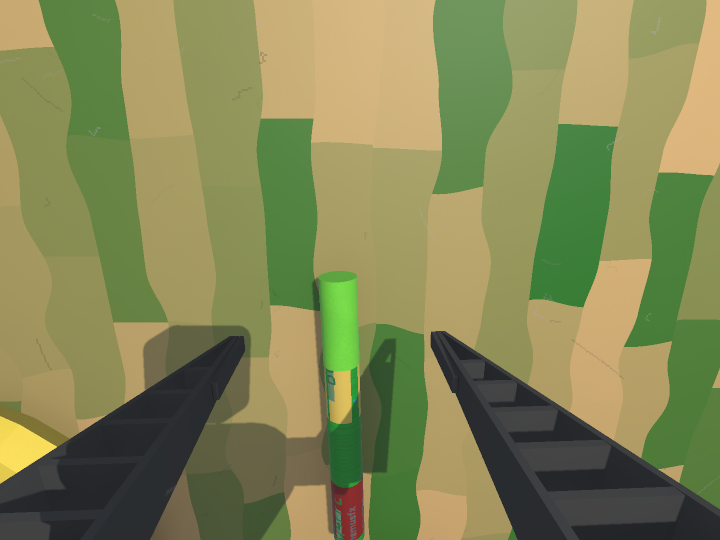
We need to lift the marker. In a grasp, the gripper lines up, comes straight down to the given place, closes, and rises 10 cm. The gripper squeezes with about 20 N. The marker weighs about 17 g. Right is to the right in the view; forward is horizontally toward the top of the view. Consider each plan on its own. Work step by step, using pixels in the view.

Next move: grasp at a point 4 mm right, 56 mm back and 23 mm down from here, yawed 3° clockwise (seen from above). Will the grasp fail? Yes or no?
Open fingertips: (276, 428) and (420, 430)
Their height above the table: 14 mm
Way in: clear.
The fingers overlap it by 2 mm from their tips.
They meet a corner or a slope.
That's too steep for friction to hold.
Answer: Yes

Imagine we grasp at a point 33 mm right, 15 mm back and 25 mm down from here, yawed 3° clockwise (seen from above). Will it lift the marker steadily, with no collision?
Open fingertips: (340, 342) and (491, 344)
Their height above the table: 11 mm
Way in: a finger hits the marker at (339, 341).
Answer: No.

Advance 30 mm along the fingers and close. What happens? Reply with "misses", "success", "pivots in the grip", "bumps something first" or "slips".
Open fingertips: (262, 310) and (415, 307)
Their height above the table: 7 mm
Way in: clear.
The fingers overlap it by 10 mm from their tips.
Width at the pads: 15 mm
Once gripped, the pads press on it head-on.
Weight: about 17 g
Center of mass: (344, 418), 55 mm horizontally from the middle of where it's gripped
The pads can hold that.
Answer: success
